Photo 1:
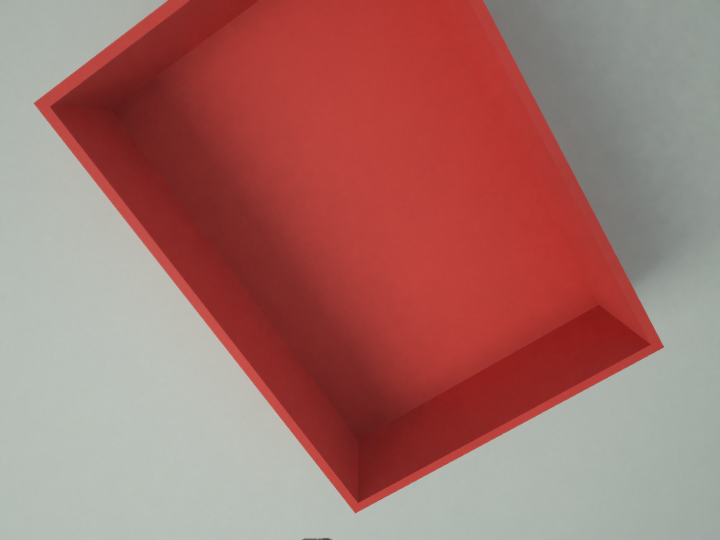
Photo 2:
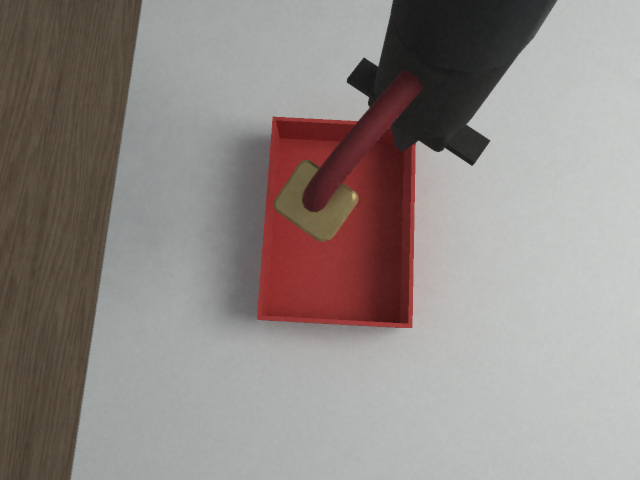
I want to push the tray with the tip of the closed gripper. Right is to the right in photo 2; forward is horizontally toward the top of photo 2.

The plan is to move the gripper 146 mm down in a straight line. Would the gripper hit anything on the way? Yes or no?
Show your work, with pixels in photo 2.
Path of the gripper's tip: (400, 147) to (377, 196)
Height above the table: 137 mm to -8 mm
After 135 mm, a finger hits the tray at (378, 195).
Answer: Yes
